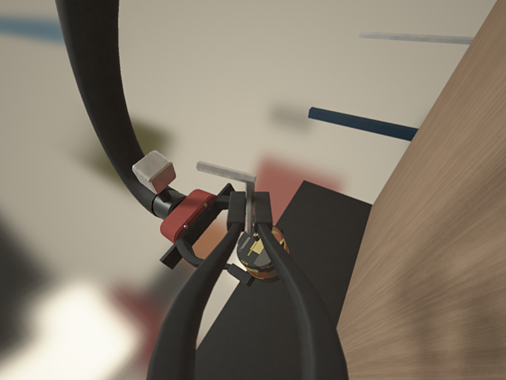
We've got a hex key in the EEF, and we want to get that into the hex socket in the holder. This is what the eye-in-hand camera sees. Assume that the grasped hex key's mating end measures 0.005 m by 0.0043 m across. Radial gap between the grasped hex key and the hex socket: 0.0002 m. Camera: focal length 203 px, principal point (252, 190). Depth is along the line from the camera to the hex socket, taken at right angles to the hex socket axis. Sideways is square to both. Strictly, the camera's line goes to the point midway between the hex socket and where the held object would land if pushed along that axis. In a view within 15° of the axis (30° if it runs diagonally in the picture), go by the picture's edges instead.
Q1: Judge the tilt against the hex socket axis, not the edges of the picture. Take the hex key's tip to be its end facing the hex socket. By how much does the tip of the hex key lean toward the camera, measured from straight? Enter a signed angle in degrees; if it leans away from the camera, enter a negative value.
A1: -21.2°
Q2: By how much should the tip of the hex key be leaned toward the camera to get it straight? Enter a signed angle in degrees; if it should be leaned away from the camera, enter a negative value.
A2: 21.2°
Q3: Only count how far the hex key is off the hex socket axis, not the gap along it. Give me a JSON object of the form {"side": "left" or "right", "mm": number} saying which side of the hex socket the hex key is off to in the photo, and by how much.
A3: {"side": "left", "mm": 3}
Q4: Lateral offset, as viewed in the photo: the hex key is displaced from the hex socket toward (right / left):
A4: Left
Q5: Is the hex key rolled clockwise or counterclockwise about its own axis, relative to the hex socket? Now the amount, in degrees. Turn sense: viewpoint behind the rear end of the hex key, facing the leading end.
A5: Can't tell exactly from this view: probably between 4.0° counterclockwise and 52.0° counterclockwise. I'd look again from closer, or from another side.
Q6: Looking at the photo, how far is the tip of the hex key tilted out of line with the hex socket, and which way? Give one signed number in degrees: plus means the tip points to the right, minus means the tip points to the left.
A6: -10.4°
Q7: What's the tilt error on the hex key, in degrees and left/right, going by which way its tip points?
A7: 10.4° left
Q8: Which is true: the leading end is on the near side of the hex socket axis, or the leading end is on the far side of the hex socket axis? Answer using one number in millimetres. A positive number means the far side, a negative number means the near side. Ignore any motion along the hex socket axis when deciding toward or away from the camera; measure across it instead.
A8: -1
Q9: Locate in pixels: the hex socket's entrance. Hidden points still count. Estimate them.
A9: (257, 238)
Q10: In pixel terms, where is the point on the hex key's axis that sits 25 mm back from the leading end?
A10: (249, 220)
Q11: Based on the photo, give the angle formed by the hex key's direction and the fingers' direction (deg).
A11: 66.5
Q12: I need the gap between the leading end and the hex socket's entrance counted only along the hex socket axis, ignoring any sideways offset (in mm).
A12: 15
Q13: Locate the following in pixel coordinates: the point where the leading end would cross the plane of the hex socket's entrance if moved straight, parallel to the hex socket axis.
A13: (255, 241)
